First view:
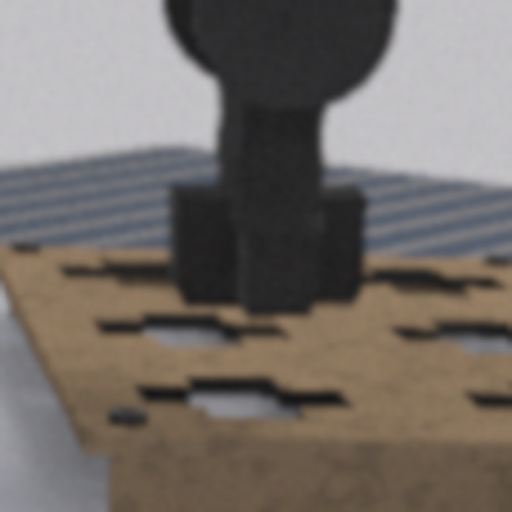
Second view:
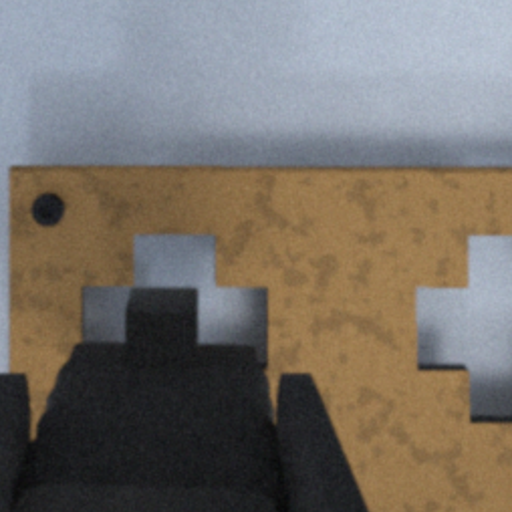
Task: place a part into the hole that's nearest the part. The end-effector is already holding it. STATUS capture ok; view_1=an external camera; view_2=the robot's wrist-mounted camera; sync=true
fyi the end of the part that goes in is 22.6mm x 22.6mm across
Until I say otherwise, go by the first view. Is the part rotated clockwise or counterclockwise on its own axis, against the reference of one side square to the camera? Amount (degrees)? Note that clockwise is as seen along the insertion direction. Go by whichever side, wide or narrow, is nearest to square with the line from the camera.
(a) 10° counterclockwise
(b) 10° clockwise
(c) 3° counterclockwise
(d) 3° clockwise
a
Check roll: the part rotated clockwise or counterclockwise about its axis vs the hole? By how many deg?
0°
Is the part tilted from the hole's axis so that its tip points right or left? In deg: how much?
Right, 1°
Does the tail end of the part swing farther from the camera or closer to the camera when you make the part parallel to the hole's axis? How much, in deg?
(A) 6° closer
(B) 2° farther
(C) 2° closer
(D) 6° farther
B
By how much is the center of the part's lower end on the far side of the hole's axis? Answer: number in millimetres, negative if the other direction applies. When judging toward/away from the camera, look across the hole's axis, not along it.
-0.9
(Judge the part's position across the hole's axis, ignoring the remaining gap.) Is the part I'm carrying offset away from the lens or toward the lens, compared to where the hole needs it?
It's offset toward the lens.
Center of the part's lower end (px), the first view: (265, 300)
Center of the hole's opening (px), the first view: (243, 396)
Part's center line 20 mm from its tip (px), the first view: (269, 134)
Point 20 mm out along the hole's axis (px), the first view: (252, 231)
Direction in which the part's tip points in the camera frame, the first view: [-0.03, 0.98, 0.20]
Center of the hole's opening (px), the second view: (174, 327)
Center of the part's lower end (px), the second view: (165, 373)
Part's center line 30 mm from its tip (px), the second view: (153, 475)
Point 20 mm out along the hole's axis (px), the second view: (175, 383)
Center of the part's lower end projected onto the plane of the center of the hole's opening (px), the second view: (165, 340)
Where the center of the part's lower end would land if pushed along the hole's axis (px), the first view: (259, 398)
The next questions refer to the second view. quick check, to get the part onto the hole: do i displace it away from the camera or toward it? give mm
toward the camera, 1.8 mm
